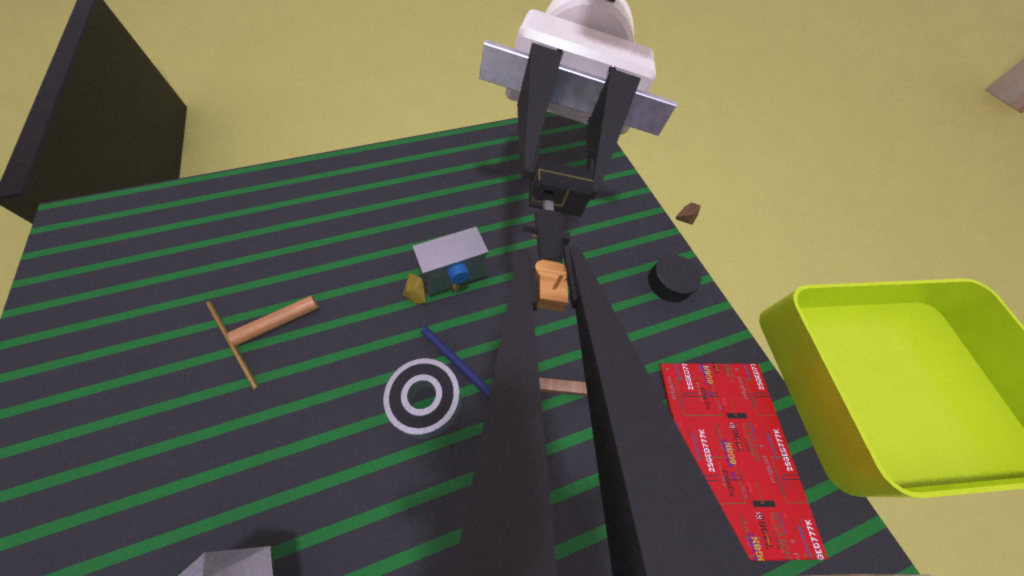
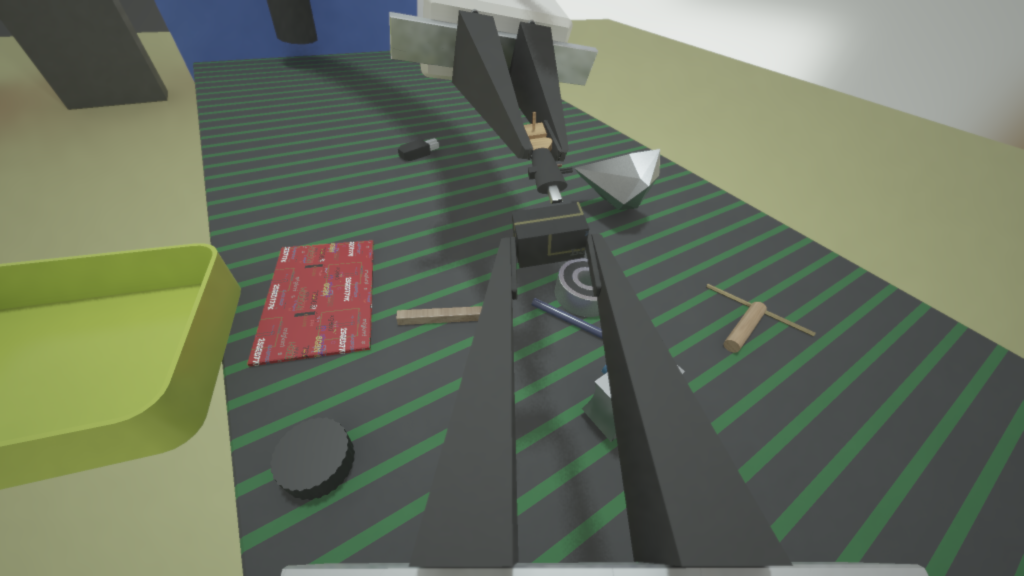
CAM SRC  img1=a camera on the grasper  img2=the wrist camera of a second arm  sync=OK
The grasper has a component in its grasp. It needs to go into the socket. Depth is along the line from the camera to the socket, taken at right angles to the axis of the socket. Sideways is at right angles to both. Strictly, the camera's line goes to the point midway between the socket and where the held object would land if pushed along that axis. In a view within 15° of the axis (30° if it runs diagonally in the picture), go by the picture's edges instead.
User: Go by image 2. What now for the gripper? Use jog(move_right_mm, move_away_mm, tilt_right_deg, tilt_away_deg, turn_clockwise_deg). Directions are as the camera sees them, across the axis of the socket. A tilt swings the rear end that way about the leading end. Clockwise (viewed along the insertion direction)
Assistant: jog(0.0, -0.1, 0, 0, 0)
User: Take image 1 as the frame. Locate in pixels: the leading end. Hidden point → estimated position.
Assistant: (548, 202)
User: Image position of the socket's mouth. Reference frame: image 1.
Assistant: (548, 192)
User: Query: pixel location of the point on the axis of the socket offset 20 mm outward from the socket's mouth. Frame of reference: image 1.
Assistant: (549, 224)
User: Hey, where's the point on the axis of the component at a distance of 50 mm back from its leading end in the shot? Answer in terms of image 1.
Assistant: (551, 295)
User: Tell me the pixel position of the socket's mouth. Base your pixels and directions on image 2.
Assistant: (560, 211)
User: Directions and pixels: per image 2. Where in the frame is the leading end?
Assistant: (557, 201)
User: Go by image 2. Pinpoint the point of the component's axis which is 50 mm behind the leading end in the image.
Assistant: (533, 134)
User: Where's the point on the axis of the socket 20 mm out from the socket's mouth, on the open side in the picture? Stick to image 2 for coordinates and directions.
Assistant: (549, 180)
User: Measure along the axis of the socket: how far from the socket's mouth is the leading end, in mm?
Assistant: 6.4 mm
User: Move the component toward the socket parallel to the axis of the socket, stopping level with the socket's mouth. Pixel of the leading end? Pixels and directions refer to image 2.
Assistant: (560, 211)
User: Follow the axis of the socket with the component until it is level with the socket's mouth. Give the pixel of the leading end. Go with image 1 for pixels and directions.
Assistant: (548, 192)
